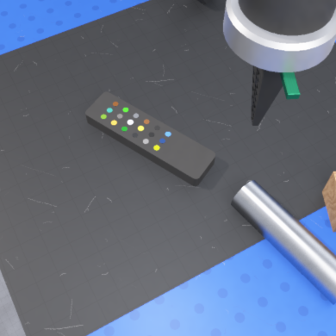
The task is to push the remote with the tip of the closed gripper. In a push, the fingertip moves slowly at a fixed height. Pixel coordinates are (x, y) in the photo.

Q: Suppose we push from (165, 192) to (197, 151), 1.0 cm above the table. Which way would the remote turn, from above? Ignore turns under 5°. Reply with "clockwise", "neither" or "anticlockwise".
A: anticlockwise
